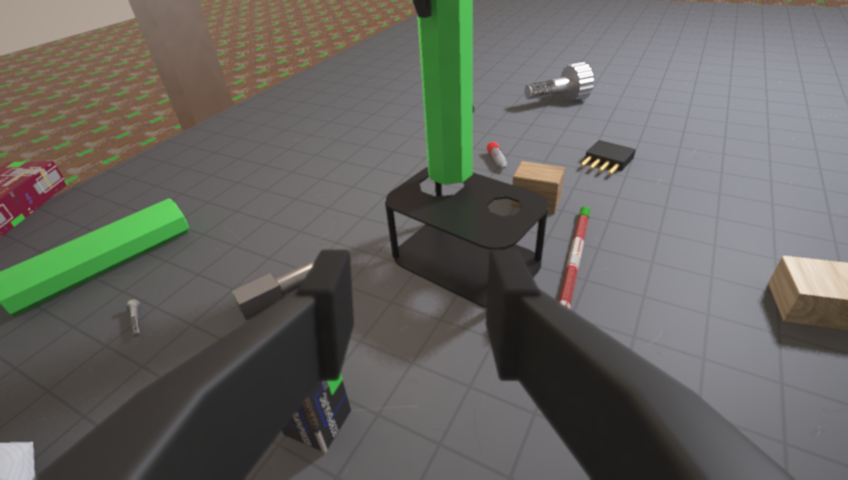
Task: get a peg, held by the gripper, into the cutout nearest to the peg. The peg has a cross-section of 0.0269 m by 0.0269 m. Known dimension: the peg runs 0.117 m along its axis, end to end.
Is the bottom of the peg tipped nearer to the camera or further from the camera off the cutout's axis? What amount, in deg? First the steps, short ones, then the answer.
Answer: If it were straight, the peg would be seen about 60° from end-on
It's seen about 60° from end-on
Its back end leans 60 - 60 = 0°
Answer: 0 degrees
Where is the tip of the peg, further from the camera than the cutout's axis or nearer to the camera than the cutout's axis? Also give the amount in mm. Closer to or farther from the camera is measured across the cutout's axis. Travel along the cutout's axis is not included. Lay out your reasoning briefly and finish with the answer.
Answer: Bottom at (449, 173), cutout at (441, 183)
Gap along the axis ≈ 7.3 mm
Pushed straight in, it lands at (450, 183)
Its miss has a component of 0.3 px further from the camera
Scale that way ≈ 0.81 px/mm
Offset = 0.3 / 0.81 = 0.4 mm
Answer: further, 0.4 mm
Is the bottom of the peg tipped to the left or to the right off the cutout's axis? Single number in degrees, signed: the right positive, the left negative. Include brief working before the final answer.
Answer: Bottom at (449, 173)
50 mm back along its center line: (447, 97)
If it were straight, that would be at (447, 97)
The difference has a component of 0.0 px to the right
At about 1.74 px/mm, that's 0.0 / 1.74 = 0.0 mm
Its back end leans asin(0.0 / 50) = 0° that way
Answer: 0
